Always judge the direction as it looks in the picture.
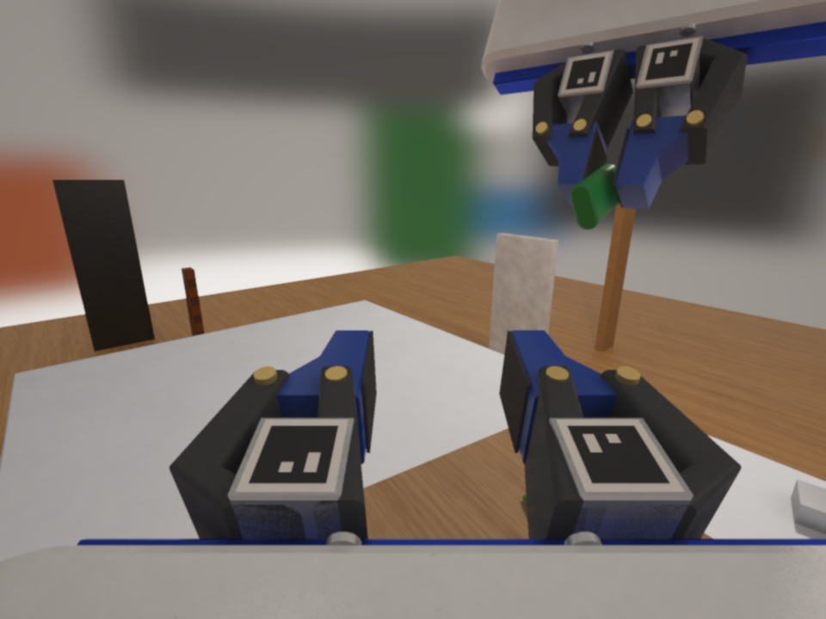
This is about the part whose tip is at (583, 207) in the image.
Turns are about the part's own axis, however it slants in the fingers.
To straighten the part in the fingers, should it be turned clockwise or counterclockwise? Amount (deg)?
Clockwise, 18 degrees
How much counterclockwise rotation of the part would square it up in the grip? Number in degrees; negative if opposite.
-18
